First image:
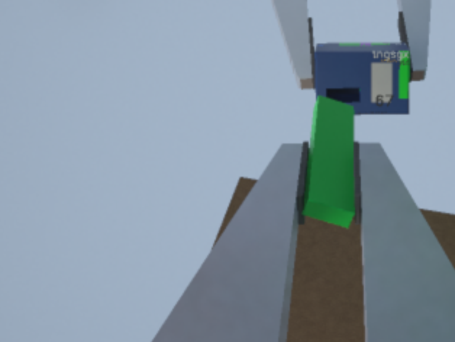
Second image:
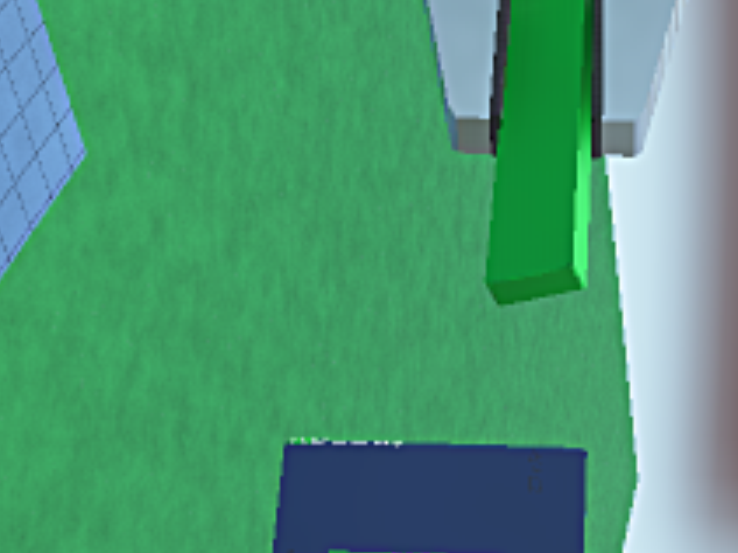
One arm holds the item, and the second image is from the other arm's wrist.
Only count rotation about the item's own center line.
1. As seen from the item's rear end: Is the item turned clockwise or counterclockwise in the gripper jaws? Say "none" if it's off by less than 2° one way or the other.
Clockwise

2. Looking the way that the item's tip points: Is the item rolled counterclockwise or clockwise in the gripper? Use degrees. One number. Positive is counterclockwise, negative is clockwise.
-20

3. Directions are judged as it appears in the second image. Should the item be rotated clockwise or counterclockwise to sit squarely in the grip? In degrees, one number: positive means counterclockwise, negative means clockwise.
-20

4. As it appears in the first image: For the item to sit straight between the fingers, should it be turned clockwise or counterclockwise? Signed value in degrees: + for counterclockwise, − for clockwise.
20
